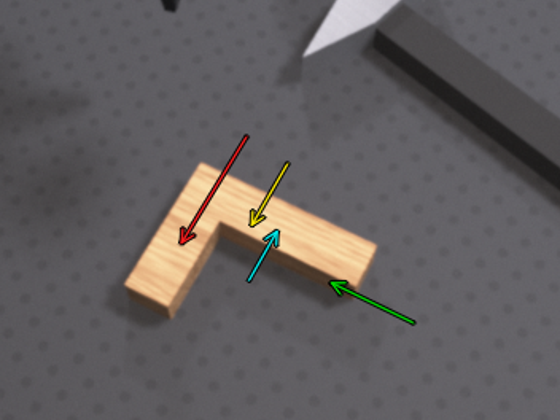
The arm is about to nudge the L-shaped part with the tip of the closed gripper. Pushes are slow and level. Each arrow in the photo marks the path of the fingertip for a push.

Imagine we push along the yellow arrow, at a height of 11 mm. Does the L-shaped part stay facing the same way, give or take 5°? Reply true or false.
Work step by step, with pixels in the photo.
The push goes from (287, 163) to (251, 225).
In the photo, it goes mostly down.
The center of mass is at (241, 240).
The push's line passes through the center of mass.
Pushing down, through the center of mass, slides it with almost no turn.
Answer: true
